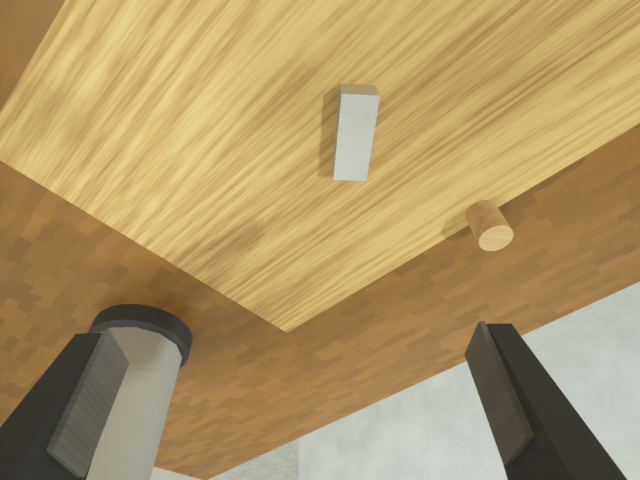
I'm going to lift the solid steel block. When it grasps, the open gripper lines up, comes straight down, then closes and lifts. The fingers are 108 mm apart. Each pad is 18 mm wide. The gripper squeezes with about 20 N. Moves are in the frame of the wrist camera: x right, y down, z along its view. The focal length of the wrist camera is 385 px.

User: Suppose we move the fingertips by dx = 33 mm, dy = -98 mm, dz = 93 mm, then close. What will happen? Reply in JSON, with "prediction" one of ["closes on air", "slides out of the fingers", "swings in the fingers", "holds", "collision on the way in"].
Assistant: {"prediction": "closes on air"}

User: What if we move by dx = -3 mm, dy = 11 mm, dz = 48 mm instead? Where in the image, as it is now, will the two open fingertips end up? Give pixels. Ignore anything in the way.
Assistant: (172, 340) and (421, 334)

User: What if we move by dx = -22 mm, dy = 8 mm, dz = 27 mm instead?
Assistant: (99, 348) and (384, 341)

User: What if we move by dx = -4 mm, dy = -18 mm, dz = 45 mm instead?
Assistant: (166, 274) and (419, 269)

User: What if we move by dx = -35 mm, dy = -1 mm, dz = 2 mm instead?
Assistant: (12, 342) and (357, 333)
